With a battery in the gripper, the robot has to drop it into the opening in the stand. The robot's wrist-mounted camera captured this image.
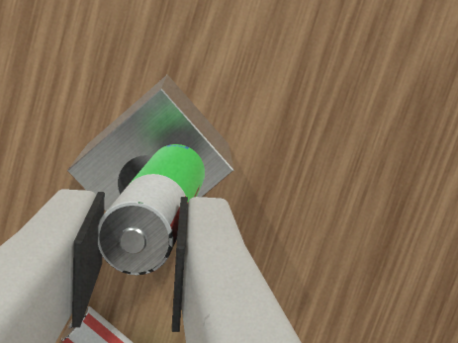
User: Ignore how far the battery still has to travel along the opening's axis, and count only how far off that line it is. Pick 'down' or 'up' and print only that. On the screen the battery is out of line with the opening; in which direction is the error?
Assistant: up

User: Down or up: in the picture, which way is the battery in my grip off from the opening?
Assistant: up

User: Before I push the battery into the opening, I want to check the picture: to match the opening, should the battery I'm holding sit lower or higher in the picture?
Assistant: lower

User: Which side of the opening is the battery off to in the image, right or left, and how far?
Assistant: Right, 8.9 mm

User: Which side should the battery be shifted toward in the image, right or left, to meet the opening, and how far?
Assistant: Left, 8.9 mm

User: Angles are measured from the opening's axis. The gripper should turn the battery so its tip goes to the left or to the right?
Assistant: So the tip goes to the left.

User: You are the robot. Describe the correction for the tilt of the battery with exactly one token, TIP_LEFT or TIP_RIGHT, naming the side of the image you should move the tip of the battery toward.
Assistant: TIP_LEFT
